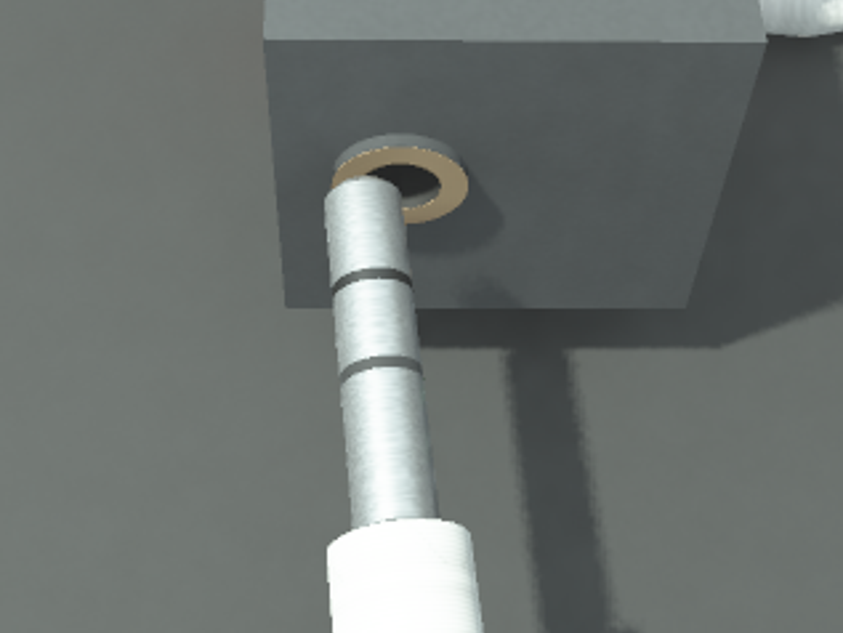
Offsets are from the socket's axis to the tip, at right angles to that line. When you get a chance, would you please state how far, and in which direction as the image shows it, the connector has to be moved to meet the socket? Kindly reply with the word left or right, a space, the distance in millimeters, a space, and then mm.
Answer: right 3.2 mm

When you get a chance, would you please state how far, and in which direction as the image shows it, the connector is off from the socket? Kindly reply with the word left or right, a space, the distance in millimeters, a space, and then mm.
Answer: left 3.2 mm

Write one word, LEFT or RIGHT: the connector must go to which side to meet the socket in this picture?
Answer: RIGHT

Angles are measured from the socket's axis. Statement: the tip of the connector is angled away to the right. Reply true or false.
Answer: false

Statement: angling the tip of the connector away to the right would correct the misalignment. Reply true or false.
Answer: true

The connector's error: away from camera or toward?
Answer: Toward the camera.

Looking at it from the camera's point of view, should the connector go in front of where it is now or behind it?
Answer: behind

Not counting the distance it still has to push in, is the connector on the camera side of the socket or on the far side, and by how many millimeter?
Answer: On the camera side, 3.8 mm.

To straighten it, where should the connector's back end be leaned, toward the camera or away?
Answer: It should be leaned toward the camera.
